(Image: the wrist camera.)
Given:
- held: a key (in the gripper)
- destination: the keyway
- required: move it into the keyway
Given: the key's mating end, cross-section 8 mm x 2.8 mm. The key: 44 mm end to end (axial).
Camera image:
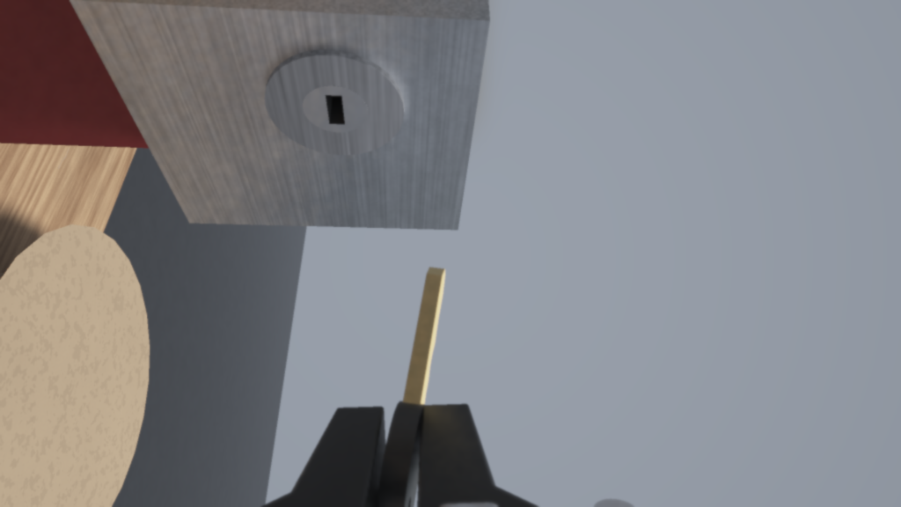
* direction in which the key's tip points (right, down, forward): [0.14, -0.84, 0.52]
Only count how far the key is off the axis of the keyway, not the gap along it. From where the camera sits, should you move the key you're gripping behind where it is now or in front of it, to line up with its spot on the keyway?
Behind
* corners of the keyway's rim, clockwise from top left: (325, 94), (341, 95), (345, 124), (329, 123)
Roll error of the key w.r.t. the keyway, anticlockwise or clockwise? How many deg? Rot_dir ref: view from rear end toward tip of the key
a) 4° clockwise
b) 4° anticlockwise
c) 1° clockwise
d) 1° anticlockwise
b
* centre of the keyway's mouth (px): (335, 110)
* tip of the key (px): (437, 271)
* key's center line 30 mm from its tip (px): (407, 438)
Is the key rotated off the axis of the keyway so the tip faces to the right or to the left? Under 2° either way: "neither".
right
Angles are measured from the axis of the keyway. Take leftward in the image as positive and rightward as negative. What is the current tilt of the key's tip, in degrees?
-9°
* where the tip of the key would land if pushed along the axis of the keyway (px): (436, 102)
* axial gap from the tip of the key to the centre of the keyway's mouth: 41.4 mm
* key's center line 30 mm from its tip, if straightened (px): (438, 441)
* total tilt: 9°
